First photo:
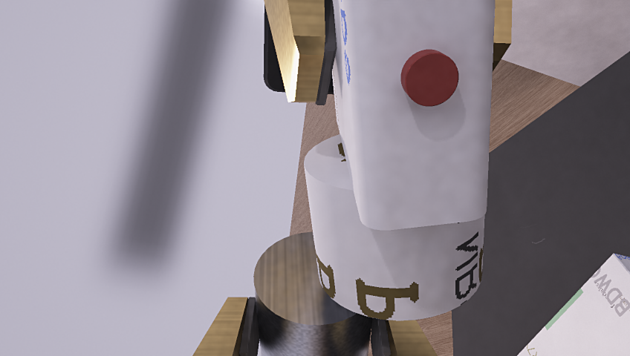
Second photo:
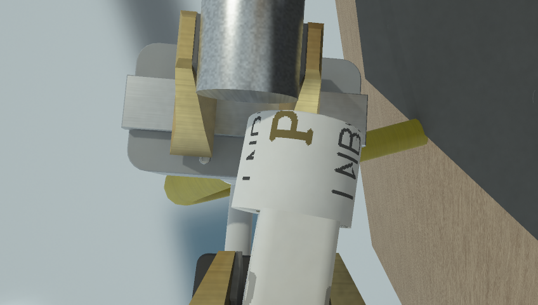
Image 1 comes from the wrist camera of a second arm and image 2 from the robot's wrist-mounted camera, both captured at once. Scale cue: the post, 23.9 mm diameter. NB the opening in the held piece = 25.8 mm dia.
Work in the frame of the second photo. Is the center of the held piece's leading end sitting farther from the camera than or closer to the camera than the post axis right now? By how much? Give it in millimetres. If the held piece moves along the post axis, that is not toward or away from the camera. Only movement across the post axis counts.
farther, 5.2 mm
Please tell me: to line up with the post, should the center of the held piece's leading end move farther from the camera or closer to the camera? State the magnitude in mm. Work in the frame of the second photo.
closer, 5.2 mm
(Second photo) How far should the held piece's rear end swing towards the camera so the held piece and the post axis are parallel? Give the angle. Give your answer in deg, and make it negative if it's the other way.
-12
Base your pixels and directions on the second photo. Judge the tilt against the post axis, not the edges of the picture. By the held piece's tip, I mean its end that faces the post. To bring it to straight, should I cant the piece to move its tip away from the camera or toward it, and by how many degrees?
Tip toward the camera, 12°
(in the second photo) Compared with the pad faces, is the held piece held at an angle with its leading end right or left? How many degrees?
right, 9°
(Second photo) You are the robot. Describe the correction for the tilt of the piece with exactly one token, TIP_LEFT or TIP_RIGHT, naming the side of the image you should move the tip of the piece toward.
TIP_LEFT
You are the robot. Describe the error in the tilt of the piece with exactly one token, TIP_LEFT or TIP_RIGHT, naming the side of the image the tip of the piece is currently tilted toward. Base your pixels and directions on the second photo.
TIP_RIGHT
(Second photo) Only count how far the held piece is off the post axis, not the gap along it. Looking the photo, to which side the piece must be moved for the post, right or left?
Left
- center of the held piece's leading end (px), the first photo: (397, 266)
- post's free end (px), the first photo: (315, 273)
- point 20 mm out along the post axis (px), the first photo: (316, 191)
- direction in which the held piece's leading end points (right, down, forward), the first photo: [0.11, 0.91, 0.40]
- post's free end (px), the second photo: (247, 97)
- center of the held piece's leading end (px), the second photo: (304, 129)
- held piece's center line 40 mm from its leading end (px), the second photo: (277, 296)
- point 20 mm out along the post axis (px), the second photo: (241, 182)
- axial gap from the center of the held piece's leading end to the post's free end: 6.3 mm
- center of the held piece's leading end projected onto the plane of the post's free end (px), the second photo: (306, 103)
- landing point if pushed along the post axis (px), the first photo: (394, 290)
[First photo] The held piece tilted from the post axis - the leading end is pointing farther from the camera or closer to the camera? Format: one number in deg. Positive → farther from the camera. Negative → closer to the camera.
-11
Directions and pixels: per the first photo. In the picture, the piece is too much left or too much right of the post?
Too much right
